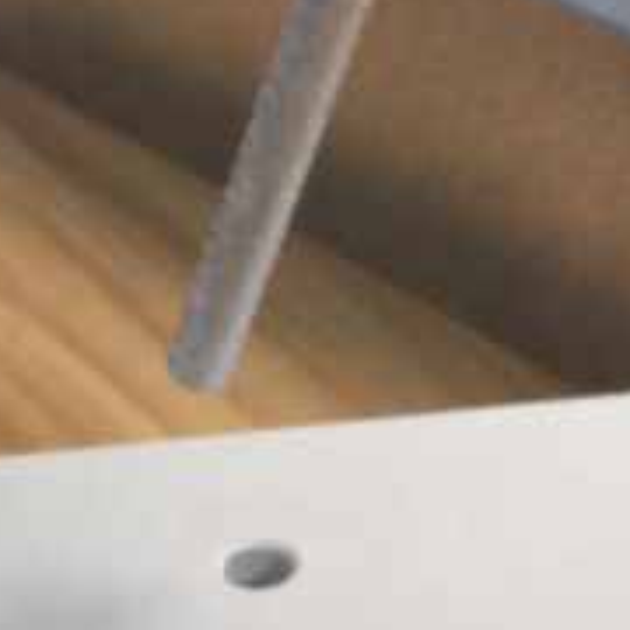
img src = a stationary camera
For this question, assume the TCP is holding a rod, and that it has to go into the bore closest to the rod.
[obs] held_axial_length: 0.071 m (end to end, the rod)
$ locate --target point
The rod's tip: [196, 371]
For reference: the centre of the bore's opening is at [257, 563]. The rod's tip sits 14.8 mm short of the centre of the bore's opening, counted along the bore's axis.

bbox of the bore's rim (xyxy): [221, 542, 292, 584]
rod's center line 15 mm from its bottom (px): [265, 185]
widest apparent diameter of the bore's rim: 71 px
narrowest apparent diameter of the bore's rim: 42 px
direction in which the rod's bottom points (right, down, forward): [-0.31, 0.71, 0.63]
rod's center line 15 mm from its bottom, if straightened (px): [191, 167]
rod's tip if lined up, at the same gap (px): [254, 378]
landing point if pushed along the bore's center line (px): [201, 556]
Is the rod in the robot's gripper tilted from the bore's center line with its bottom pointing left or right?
left
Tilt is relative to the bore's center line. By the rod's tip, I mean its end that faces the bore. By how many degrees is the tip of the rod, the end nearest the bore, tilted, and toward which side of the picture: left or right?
17° to the left
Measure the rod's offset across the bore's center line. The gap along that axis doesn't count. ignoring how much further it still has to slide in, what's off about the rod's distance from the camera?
it's too far
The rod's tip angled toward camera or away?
away
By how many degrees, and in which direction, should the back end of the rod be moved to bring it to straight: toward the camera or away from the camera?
4°, away from the camera
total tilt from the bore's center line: 18°
